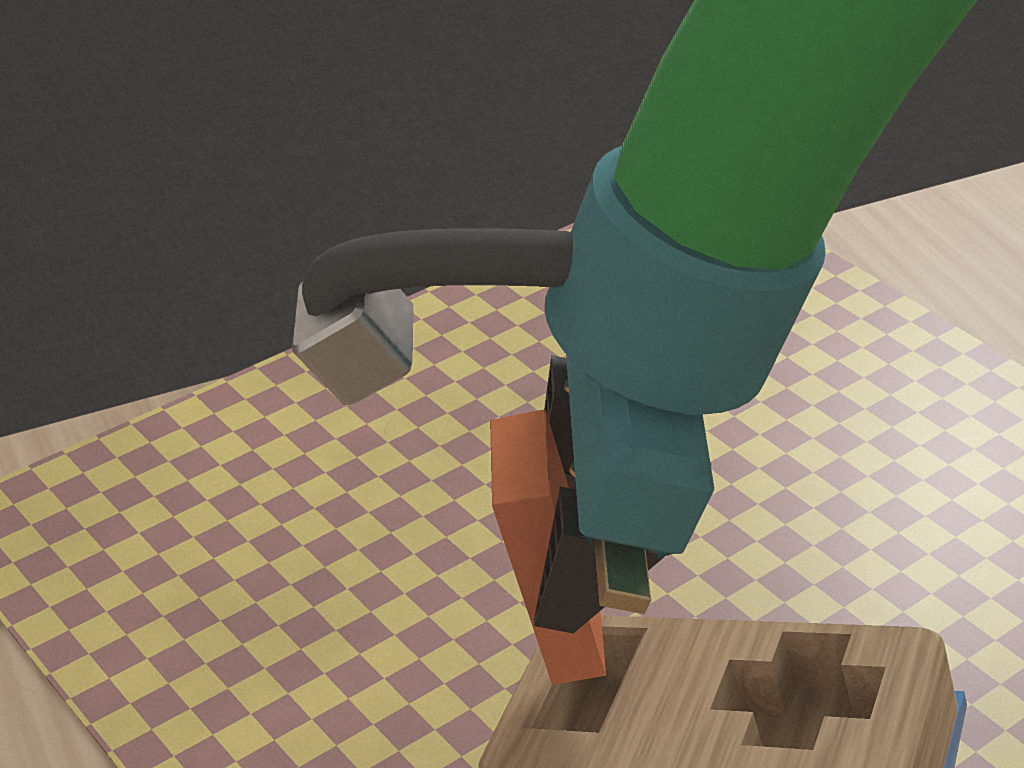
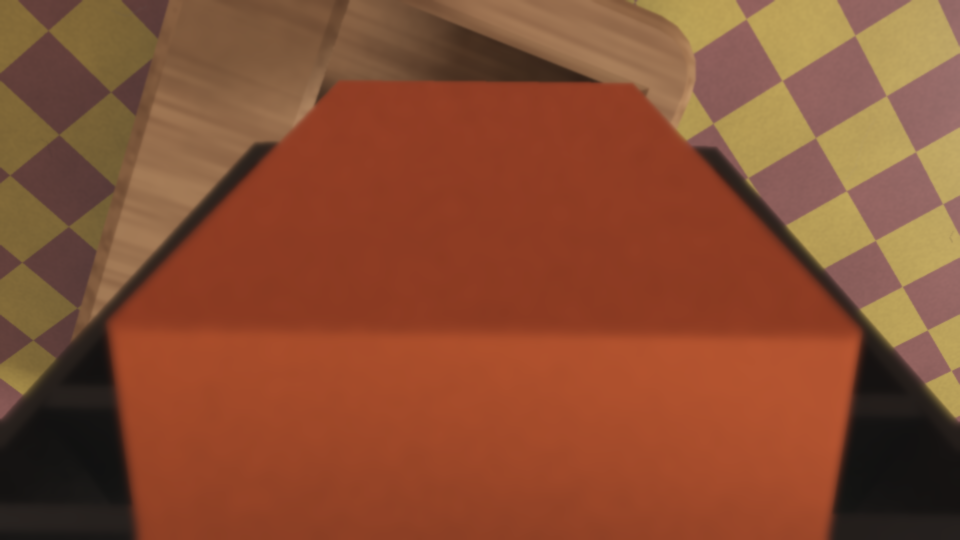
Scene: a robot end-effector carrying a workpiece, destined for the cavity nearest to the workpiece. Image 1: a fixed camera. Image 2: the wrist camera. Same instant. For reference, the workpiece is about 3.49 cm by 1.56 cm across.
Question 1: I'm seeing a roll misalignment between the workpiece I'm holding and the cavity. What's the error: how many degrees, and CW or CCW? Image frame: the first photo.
21° CCW
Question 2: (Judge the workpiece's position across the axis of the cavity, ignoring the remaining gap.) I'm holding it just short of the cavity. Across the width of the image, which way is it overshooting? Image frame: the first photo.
To the right.
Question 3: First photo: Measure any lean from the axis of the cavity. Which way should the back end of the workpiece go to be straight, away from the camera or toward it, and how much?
Away from the camera, 8 degrees.
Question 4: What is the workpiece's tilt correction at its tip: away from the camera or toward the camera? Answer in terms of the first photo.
The tip needs 8° toward the camera.
